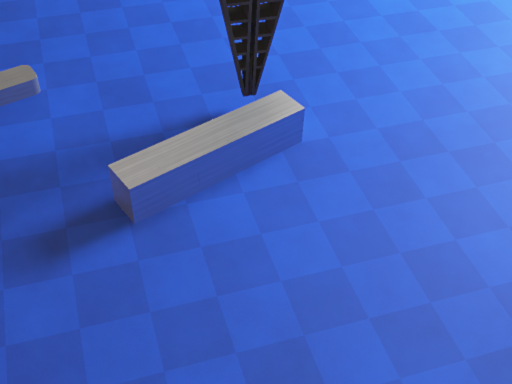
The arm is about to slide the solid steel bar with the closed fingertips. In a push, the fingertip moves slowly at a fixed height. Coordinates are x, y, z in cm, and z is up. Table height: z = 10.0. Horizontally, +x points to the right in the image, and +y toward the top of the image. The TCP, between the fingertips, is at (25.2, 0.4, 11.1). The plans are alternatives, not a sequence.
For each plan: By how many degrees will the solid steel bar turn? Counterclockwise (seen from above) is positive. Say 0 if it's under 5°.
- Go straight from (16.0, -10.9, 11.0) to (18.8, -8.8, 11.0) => 0
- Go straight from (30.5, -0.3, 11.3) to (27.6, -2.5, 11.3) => 0
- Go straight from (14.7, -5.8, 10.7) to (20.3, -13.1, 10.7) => 35
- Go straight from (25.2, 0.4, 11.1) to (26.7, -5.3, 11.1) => -24
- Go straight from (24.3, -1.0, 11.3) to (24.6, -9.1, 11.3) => -44
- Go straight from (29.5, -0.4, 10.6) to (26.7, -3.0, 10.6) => 0
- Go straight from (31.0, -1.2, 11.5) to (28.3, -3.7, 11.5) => 0
